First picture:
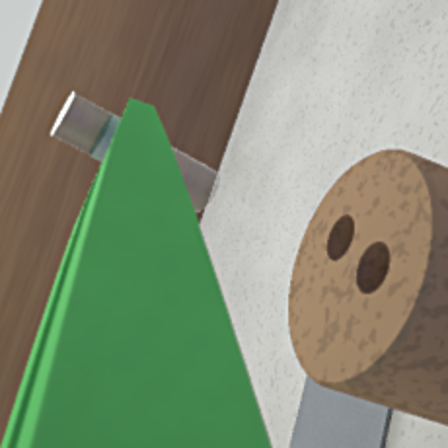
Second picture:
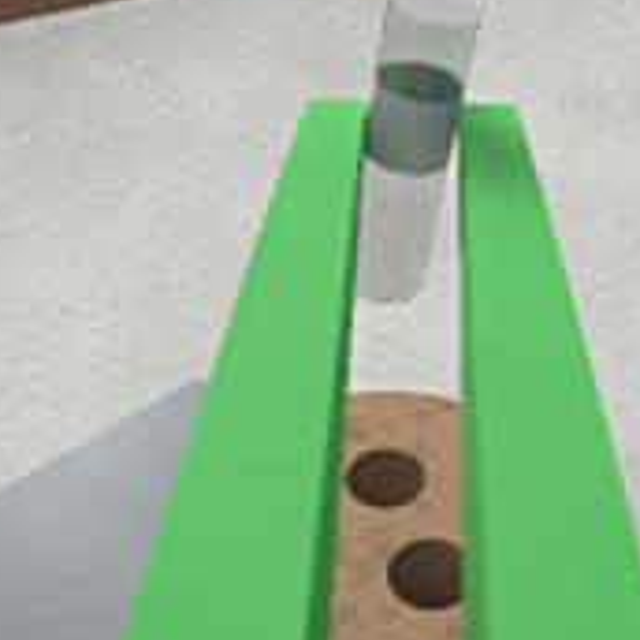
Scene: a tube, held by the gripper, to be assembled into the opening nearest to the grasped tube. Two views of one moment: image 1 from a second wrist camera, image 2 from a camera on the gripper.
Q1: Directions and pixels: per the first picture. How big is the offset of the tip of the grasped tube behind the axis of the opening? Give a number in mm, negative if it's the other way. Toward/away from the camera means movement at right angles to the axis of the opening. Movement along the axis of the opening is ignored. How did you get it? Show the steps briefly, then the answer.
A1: The first picture: tip at [208, 192], opening at [340, 237]
The second picture: tip at [381, 281], opening at [386, 477]
Let g be the gap along the axis, d the offset away from the first picture's camera, and s the offset downward in the first picture
s ≈ 0.8 mm
In the first picture it looks 30.9 mm out along the axis: 0.88 g + 0.47 d = 30.9
In the second picture it looks -1.0 mm across the axis (right is positive): -0.53 d - 0.85 s = -1.0
Solving: g = 34.8 mm, d = 0.6 mm
So: 0.6
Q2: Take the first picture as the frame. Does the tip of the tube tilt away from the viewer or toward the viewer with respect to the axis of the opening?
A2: Away
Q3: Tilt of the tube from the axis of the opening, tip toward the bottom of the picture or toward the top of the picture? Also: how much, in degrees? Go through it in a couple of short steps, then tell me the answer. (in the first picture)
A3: Tip at [208, 192]
30 mm back along its center line: [95, 131]
If it were straight, that would be at [86, 148]
The difference has a component of 18.3 px toward the top of the picture
At about 4.49 px/mm, that's 18.3 / 4.49 = 4.1 mm
Its back end leans asin(4.1 / 30) = 8° that way, so its tip points toward the bottom of the picture
So: Down, 8°
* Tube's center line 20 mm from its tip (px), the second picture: [407, 145]
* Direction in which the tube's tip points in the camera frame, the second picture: [-0.20, 0.85, 0.49]
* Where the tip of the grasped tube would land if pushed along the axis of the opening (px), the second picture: [379, 477]
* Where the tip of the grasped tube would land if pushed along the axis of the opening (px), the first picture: [338, 240]
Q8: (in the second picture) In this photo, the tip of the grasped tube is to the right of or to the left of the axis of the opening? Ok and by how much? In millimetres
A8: Left, 1.0 mm
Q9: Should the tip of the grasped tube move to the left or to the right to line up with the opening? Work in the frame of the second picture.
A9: Right
